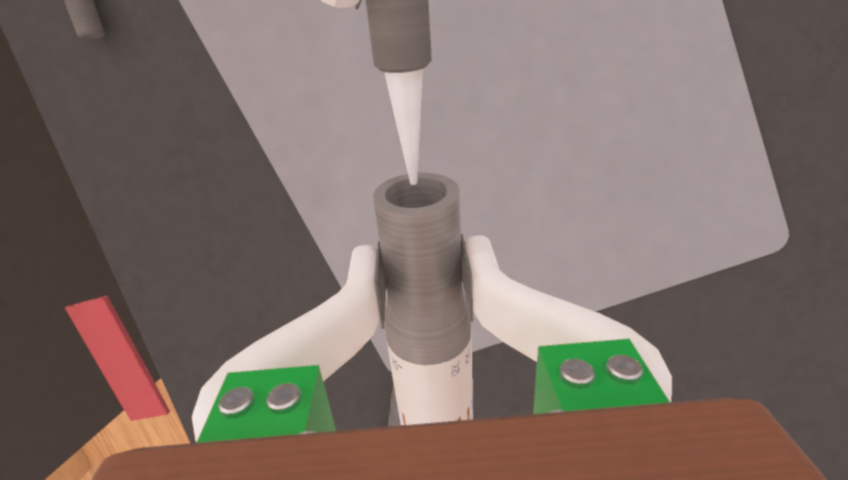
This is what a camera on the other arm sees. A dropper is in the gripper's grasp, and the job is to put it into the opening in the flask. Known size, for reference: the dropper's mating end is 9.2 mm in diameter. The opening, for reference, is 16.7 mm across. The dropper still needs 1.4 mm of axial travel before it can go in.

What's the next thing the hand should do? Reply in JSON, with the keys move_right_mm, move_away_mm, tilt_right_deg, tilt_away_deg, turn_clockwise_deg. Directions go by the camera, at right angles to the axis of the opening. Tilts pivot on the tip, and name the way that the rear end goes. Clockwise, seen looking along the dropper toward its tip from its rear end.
{"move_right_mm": 0.4, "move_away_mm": -2.5, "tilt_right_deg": 0, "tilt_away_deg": 0, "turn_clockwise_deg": 0}
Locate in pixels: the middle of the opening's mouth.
(416, 192)
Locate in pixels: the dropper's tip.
(413, 183)
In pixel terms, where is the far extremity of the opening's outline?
(414, 177)
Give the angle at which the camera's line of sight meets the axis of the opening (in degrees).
62
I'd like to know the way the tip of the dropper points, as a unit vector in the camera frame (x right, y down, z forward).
[0.07, 0.82, 0.56]
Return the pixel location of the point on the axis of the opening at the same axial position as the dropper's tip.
(415, 187)
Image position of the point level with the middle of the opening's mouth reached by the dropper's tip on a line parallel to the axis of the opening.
(414, 187)
